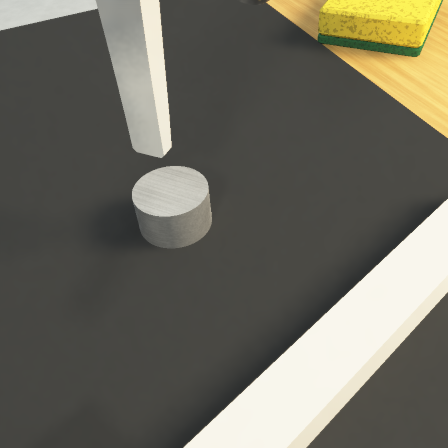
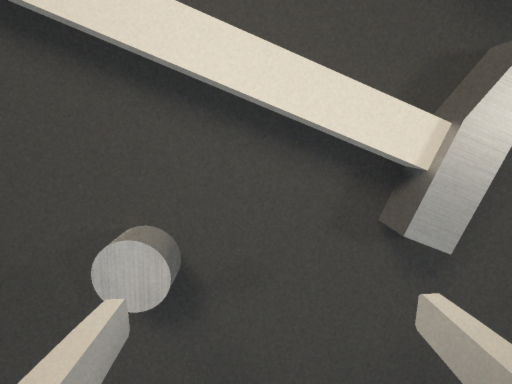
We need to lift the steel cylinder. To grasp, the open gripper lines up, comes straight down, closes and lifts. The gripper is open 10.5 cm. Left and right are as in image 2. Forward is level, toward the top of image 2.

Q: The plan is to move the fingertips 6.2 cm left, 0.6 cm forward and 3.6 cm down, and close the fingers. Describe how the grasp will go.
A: It's held firmly, and lifts cleanly.
